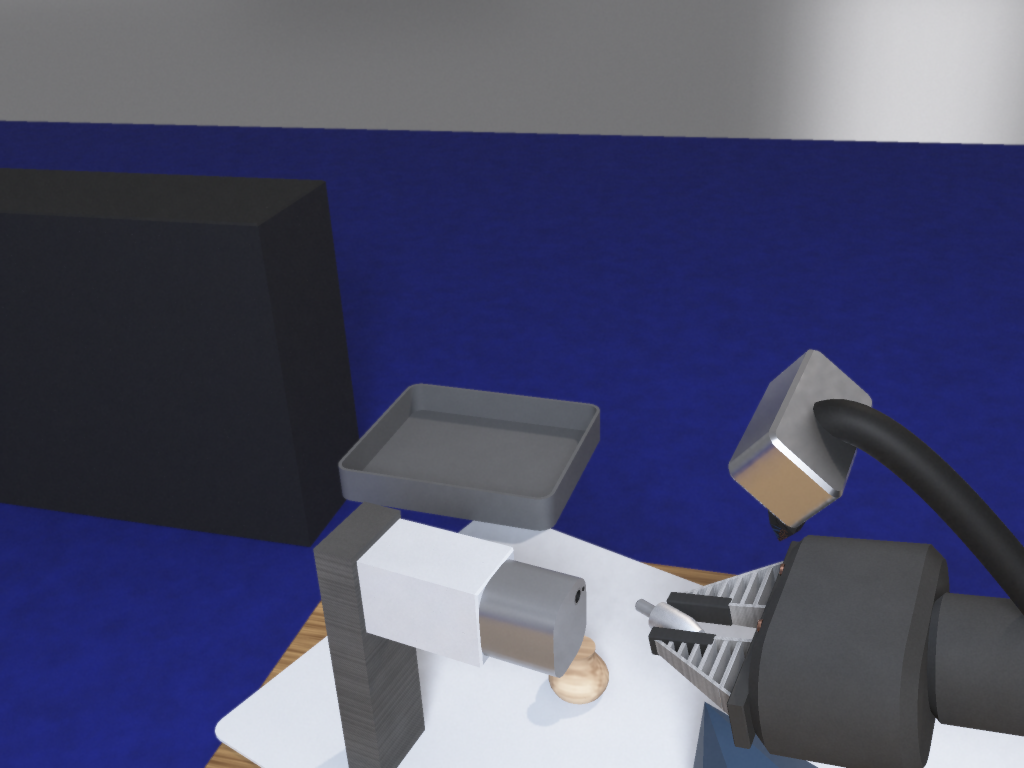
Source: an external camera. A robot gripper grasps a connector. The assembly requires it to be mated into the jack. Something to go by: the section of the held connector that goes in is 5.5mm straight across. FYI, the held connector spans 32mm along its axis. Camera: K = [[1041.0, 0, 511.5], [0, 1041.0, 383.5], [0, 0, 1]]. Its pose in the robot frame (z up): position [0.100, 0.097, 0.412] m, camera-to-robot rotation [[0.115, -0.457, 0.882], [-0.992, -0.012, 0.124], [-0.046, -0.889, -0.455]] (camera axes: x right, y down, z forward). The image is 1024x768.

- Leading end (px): (638, 603)
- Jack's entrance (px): (577, 596)
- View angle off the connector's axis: 58 degrees
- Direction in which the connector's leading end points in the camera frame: [-0.67, -0.29, 0.69]
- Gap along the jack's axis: 26.2 mm
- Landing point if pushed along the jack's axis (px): (580, 588)
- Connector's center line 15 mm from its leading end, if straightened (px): (672, 613)
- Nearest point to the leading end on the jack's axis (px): (635, 611)
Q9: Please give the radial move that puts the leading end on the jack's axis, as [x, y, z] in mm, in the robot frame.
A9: [-3.0, 1.1, -1.8]
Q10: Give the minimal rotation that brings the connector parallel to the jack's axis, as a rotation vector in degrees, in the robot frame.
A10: [1, -1, 22]
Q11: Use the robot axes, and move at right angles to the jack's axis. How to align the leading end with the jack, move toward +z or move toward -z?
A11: -z
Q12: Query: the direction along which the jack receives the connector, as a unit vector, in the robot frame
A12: [0.33, 0.94, 0.00]
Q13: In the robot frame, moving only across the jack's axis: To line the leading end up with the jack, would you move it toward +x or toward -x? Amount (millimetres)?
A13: 3.0 mm -x
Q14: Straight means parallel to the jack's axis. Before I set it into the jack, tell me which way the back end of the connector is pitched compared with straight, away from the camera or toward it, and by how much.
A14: Toward the camera by 18°
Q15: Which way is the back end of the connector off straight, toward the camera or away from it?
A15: Toward the camera, by 18°.
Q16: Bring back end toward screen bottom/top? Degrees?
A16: Toward screen top, 13°
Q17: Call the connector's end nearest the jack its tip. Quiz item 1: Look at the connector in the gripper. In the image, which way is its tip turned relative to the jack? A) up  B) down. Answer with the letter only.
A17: A
